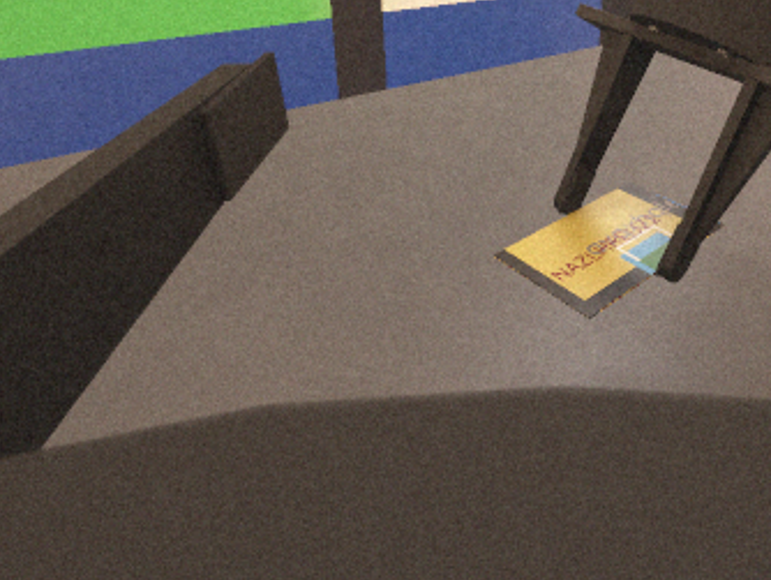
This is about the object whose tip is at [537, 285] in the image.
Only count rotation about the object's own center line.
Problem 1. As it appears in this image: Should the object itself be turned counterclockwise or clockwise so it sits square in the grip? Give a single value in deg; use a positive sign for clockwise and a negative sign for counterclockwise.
5
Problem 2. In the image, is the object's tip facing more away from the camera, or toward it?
toward
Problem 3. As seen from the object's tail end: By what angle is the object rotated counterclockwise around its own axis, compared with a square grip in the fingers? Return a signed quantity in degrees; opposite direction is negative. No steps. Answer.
-5
